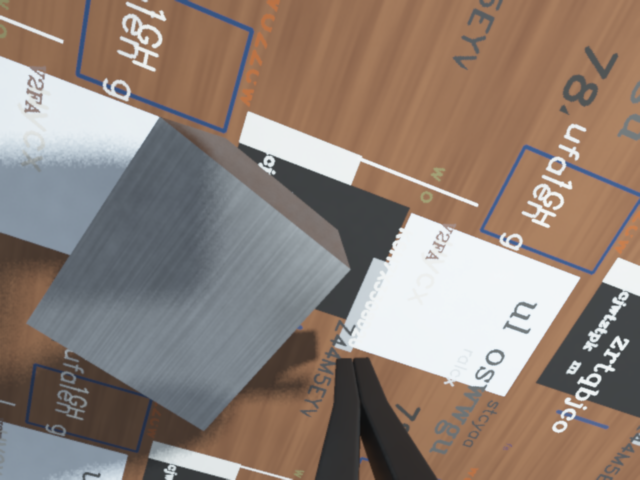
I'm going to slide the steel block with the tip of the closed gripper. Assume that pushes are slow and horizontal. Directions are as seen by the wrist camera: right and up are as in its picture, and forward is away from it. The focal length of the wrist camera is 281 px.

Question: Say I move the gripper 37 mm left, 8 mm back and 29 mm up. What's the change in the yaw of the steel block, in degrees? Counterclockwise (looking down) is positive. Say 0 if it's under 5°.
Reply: 0
